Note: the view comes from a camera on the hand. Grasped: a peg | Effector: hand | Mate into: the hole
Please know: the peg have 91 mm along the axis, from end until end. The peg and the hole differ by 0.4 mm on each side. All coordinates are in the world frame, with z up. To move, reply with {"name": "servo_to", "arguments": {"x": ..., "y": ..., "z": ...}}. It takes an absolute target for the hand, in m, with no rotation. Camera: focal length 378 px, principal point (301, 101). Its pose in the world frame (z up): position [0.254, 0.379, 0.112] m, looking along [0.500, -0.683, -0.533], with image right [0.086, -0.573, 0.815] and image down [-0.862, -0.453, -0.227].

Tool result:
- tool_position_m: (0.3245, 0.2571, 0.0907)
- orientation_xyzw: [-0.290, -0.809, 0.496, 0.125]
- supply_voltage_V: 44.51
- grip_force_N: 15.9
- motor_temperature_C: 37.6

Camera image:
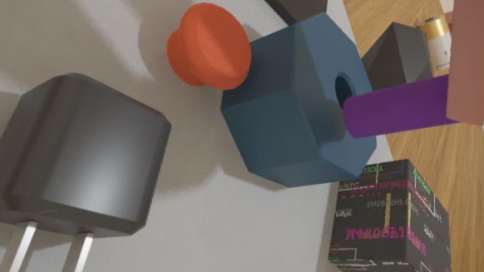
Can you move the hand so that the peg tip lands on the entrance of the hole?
{"name": "servo_to", "arguments": {"x": 0.3412, "y": 0.2509, "z": 0.0832}}
